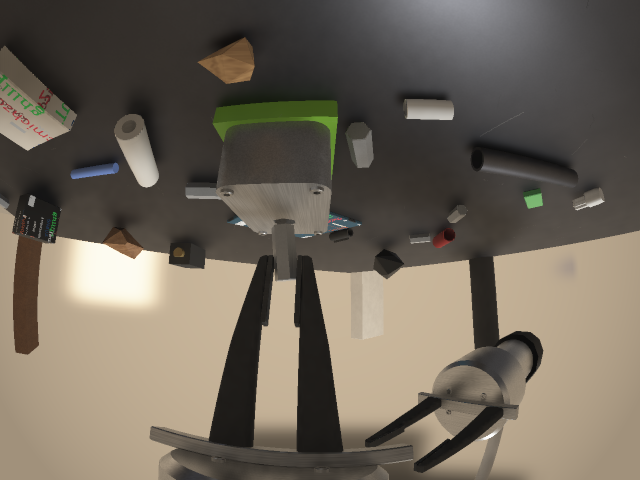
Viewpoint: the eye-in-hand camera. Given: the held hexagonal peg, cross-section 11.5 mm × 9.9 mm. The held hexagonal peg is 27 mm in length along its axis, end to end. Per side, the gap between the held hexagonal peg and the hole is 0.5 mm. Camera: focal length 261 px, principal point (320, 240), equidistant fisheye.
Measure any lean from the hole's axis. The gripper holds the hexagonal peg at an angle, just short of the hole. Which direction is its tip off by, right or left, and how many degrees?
Left, 6 degrees
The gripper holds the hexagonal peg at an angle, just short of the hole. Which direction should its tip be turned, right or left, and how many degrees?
Right, 6 degrees
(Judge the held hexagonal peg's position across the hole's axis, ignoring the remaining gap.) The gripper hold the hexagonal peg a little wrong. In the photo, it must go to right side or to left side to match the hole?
Right side
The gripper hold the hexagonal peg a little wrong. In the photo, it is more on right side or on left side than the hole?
Left side
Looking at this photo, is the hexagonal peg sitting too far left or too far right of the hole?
It's sitting too far left.
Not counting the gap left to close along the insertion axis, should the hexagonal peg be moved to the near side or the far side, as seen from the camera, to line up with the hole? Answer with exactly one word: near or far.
far
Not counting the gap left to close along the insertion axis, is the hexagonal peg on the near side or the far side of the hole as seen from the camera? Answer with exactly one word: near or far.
near
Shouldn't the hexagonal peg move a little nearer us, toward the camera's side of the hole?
No
